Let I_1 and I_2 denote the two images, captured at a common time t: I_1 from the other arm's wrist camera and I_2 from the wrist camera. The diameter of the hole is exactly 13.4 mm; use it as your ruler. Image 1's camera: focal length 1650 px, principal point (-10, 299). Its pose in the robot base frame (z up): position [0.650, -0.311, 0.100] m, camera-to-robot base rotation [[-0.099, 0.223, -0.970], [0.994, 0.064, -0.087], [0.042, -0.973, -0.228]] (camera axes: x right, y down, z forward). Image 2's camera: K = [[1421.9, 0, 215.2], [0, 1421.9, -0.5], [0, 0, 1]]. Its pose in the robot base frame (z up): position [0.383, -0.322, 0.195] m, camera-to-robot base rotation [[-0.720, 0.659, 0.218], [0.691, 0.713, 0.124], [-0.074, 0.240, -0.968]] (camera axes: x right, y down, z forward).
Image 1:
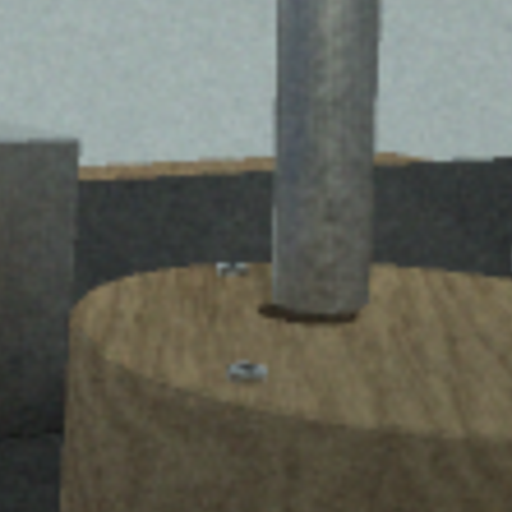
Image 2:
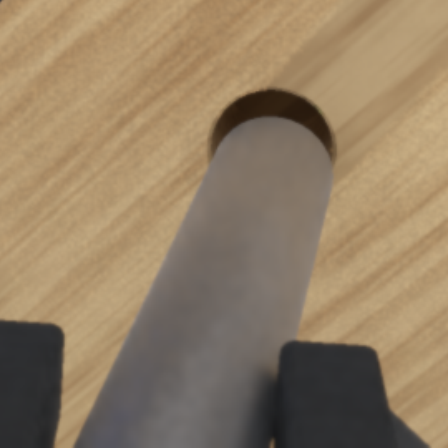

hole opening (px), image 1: (305, 312)
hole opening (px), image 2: (271, 149)
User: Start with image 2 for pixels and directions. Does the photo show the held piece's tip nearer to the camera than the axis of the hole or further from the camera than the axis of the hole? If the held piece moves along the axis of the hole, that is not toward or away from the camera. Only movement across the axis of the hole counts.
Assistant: further
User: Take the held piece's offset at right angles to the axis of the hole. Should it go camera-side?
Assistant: Yes.
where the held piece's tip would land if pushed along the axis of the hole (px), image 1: (318, 315)
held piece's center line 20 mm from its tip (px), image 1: (324, 162)
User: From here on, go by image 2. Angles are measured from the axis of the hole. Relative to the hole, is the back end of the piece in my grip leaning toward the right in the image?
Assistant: No
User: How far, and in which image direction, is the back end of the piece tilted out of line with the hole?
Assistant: 5° to the left
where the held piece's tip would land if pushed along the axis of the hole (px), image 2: (274, 167)
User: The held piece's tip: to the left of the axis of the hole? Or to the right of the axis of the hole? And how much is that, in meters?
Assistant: 0.0005 m right
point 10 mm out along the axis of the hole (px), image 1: (312, 241)
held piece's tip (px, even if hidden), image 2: (273, 171)
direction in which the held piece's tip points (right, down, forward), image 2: [0.16, -0.24, 0.96]
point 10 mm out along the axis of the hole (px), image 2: (268, 182)
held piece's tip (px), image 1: (319, 305)
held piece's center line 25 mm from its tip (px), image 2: (239, 266)
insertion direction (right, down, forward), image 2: [0.07, -0.24, 0.97]
